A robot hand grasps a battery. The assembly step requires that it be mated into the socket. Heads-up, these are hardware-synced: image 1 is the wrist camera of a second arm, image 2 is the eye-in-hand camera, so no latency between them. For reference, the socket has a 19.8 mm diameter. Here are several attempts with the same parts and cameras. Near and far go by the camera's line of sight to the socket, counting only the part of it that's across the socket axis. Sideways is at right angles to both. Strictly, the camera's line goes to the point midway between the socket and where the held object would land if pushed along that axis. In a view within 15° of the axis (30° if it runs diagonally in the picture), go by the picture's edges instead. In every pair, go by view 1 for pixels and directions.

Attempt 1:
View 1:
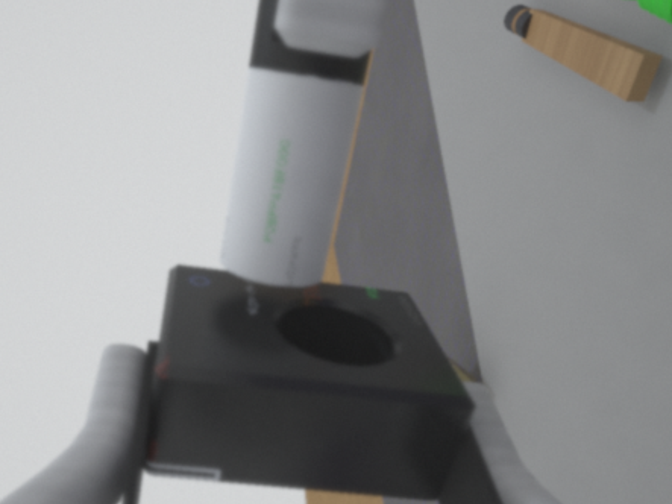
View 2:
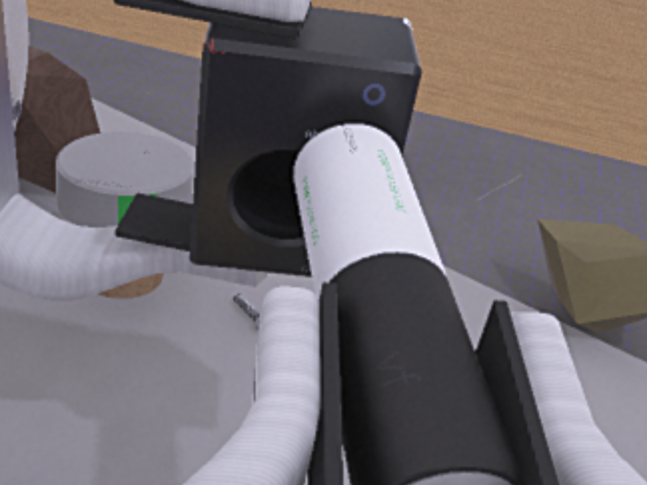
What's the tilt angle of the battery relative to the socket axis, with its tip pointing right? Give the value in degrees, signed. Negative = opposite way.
1

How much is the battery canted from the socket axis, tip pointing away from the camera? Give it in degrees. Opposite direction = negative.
-7
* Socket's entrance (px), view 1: (336, 329)
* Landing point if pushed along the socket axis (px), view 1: (265, 295)

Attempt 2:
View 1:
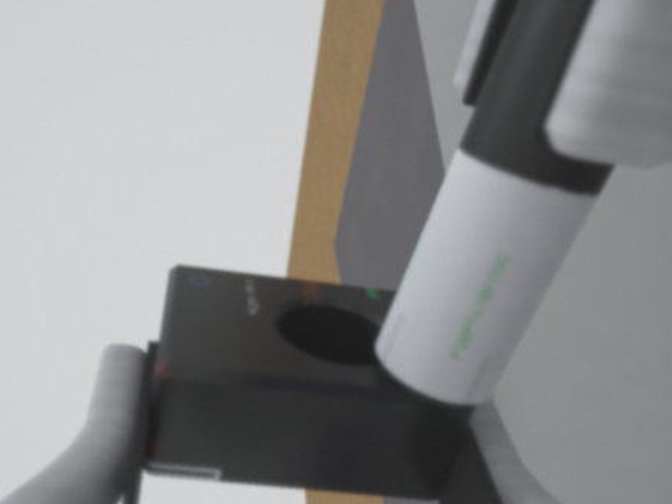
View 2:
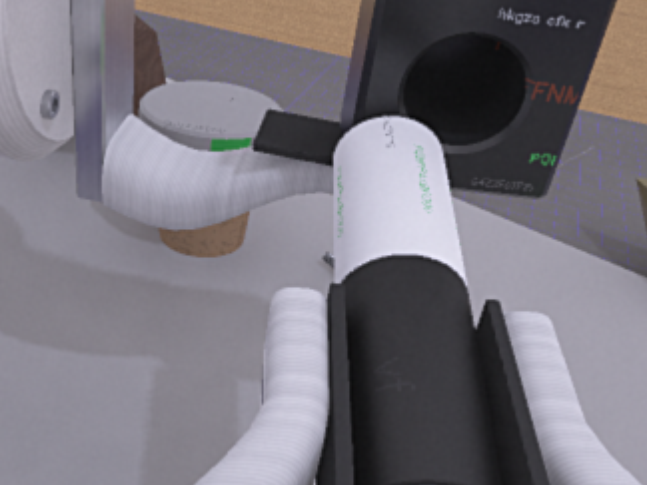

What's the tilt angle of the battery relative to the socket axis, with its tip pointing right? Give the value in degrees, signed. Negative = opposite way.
-5
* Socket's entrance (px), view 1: (336, 329)
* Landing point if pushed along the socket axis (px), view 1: (430, 372)
